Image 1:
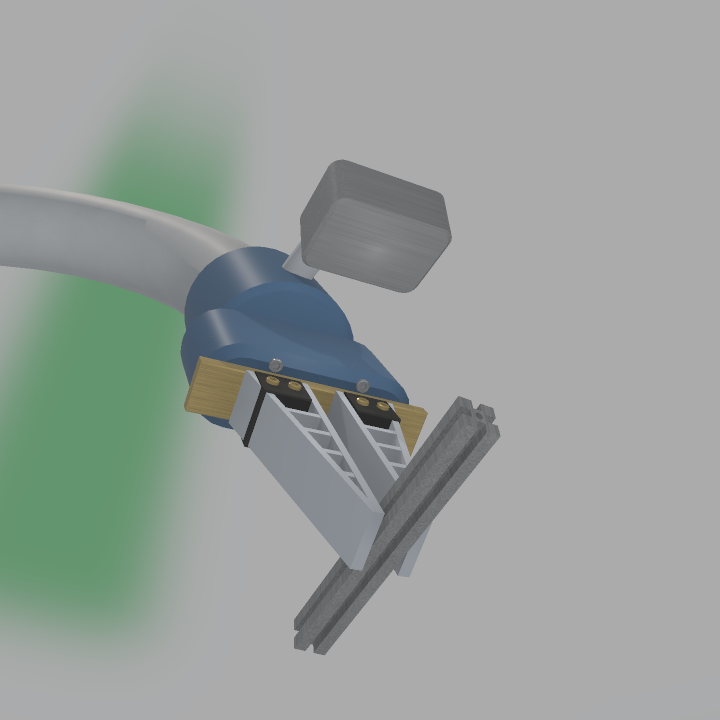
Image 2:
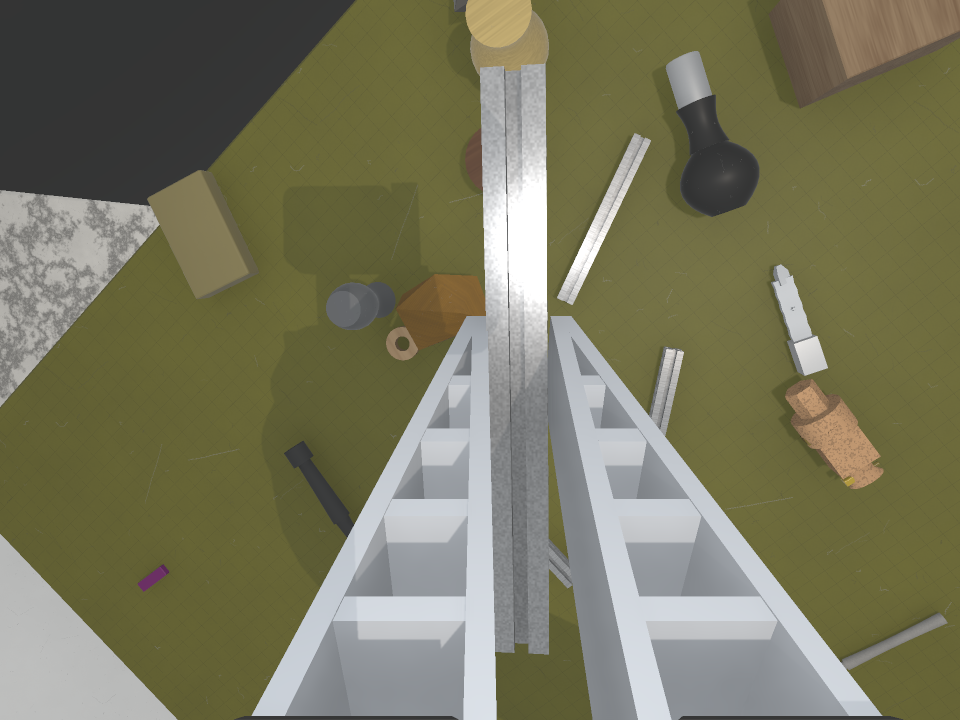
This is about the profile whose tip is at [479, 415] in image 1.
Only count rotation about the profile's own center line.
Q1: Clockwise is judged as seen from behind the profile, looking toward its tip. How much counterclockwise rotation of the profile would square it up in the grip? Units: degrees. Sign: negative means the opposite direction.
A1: -6

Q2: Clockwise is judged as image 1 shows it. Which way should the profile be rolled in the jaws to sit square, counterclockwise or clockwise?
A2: counterclockwise

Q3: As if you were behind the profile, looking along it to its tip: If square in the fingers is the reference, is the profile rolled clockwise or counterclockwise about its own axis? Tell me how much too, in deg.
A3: counterclockwise, 6°
